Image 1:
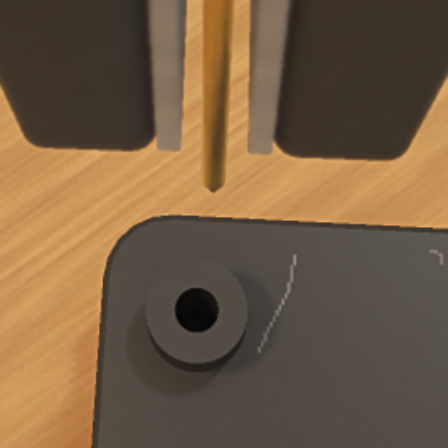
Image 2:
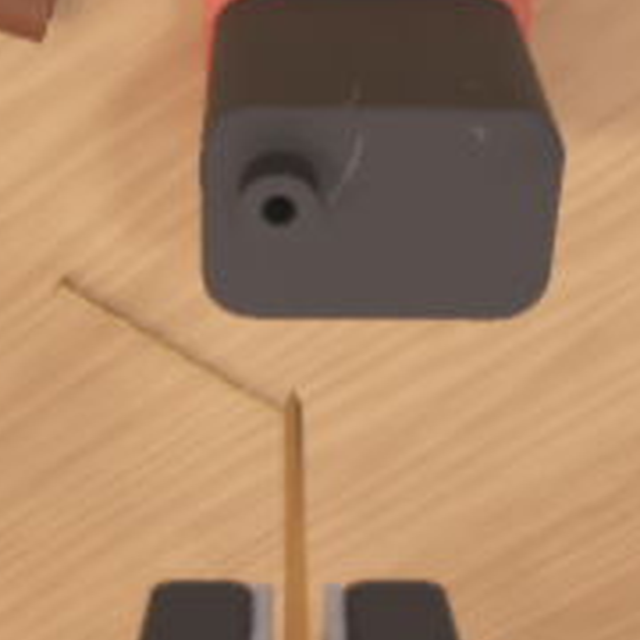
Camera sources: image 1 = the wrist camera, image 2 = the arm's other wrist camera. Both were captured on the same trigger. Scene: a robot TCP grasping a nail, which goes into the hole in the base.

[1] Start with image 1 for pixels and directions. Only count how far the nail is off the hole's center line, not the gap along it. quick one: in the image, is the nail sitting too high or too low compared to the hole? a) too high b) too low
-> a

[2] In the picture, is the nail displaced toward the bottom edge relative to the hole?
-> No

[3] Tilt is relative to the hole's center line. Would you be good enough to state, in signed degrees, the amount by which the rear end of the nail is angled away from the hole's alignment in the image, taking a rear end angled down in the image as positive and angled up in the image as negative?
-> -6°

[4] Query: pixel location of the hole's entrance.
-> [196, 310]

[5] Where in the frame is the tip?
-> [213, 191]

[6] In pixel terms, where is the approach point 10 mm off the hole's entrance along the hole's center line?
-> [196, 293]

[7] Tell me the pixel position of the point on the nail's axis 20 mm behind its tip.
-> [215, 105]

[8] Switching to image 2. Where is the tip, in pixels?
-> [292, 391]

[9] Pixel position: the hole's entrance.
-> [278, 210]

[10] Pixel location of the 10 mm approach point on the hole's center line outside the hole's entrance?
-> [279, 249]

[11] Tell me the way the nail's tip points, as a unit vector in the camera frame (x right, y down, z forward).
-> [0.00, -0.40, 0.92]

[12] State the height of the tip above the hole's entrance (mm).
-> 44.0

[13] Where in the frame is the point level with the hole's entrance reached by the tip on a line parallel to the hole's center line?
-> [289, 193]

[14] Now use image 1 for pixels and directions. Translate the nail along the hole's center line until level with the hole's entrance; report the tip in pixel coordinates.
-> [210, 285]

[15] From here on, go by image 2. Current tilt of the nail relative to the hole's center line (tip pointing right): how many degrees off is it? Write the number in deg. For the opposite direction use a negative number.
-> 0

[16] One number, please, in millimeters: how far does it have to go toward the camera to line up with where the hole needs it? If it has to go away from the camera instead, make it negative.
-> -2.8 mm

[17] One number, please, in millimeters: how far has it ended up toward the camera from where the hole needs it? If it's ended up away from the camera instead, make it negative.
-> +2.8 mm

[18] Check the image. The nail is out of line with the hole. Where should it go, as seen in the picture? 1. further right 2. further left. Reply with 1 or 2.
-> 2

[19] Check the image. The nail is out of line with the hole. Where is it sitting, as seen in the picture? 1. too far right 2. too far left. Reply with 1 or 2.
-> 1
